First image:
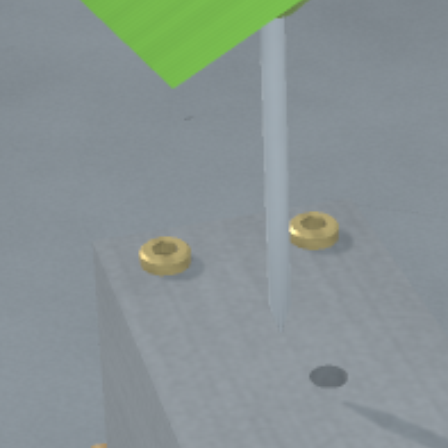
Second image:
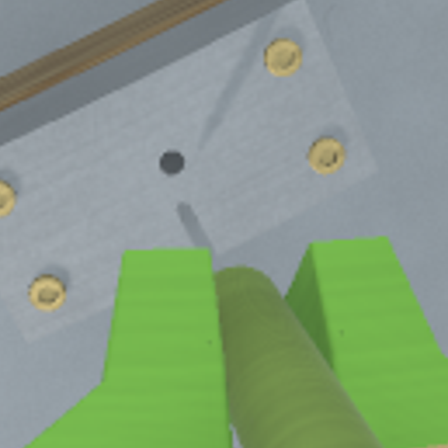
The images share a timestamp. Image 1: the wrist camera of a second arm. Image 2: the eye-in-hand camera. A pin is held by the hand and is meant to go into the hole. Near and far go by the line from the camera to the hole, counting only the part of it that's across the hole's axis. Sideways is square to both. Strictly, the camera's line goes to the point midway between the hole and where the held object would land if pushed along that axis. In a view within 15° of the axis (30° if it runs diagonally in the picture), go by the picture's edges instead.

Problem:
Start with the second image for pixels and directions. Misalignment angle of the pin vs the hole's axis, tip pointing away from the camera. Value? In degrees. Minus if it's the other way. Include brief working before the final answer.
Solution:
If it were straight, the pin would be seen about 19° from end-on
It's seen about 20° from end-on
Its rear end leans 20 - 19 = 1° away from the camera, so its tip points toward the camera
=> -1
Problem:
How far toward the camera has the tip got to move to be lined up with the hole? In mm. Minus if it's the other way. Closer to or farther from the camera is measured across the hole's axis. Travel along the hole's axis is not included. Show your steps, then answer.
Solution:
The second image: tip at (180,203), hole at (172,162)
The first image: tip at (280,330), hole at (328,376)
Let g be the gap along the axis, d the offset away from the second image's camera, and s the offset to the right in the second image
s ≈ -1.5 mm
In the second image it looks 4.6 mm out along the axis: 0.29 g + 0.96 d + 0.02 s = 4.6
In the first image it looks 3.6 mm out along the axis: 0.81 g - 0.21 d - 0.55 s = 3.6
Solving: g = 4.3 mm, d = 3.5 mm
=> 3.5
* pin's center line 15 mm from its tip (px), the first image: (276,167)
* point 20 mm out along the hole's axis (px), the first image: (329,159)
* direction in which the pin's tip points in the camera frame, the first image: [0.05, 0.87, 0.49]
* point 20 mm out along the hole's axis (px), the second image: (200,212)
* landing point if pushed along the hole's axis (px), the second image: (174,192)
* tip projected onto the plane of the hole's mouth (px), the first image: (281,375)
